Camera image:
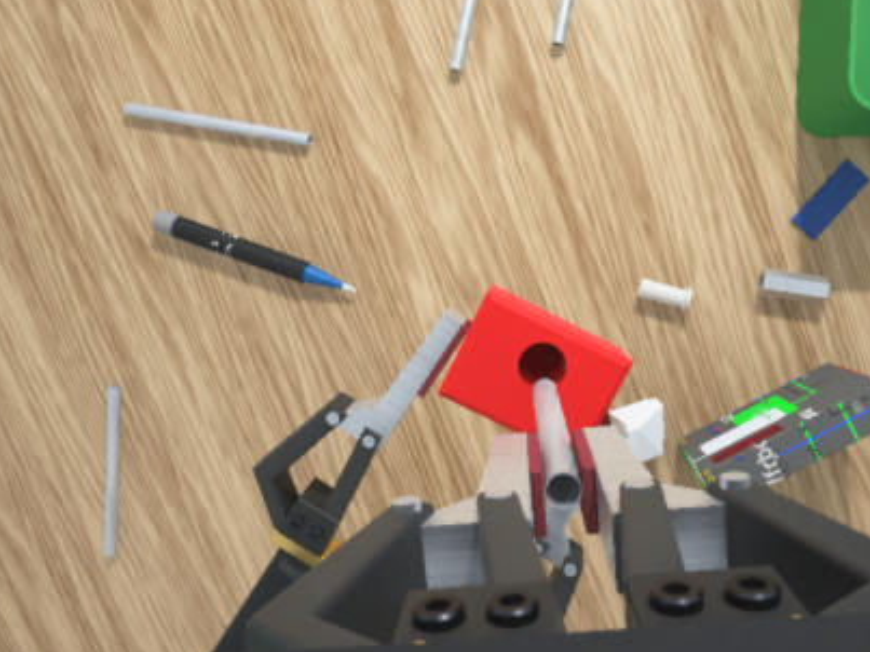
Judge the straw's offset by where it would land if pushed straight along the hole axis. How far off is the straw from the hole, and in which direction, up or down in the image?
6.2 mm down
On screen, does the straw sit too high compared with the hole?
No
